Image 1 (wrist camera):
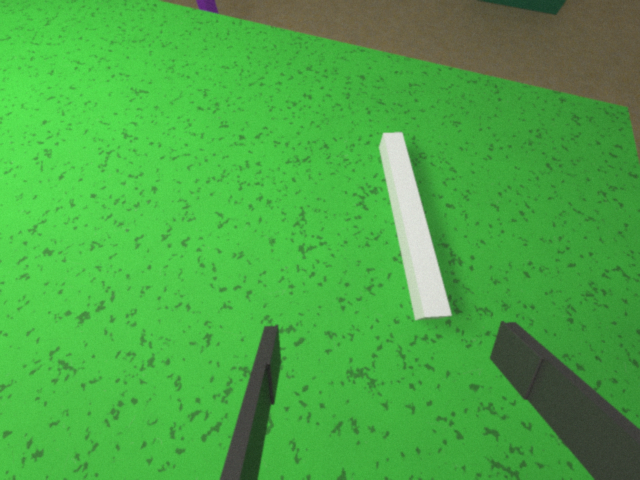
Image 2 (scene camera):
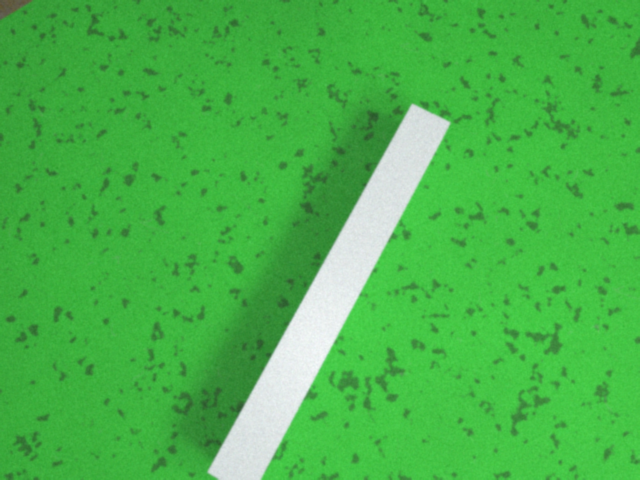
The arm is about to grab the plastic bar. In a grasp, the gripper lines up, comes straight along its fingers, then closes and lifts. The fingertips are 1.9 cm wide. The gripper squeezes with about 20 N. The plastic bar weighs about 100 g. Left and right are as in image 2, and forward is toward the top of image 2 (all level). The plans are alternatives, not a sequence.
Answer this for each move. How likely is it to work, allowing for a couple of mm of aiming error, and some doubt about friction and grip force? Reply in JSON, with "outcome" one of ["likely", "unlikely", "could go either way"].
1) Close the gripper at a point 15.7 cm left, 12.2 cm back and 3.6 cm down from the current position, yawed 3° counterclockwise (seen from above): {"outcome": "unlikely"}
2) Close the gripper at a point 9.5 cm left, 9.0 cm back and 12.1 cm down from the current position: {"outcome": "unlikely"}
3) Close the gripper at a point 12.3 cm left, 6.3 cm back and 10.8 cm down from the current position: {"outcome": "could go either way"}
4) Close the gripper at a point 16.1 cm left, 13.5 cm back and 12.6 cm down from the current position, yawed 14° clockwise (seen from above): {"outcome": "likely"}
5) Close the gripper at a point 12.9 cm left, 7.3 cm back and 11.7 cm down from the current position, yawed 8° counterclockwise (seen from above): {"outcome": "likely"}
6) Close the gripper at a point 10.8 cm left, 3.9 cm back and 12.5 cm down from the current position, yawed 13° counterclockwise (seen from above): {"outcome": "likely"}
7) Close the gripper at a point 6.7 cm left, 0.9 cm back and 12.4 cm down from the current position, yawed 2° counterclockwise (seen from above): {"outcome": "likely"}
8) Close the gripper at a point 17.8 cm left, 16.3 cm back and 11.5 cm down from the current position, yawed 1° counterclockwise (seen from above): {"outcome": "likely"}
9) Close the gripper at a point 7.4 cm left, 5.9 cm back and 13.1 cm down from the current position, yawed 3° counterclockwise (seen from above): {"outcome": "unlikely"}
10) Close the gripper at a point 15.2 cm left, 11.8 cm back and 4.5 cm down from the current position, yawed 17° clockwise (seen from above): {"outcome": "unlikely"}
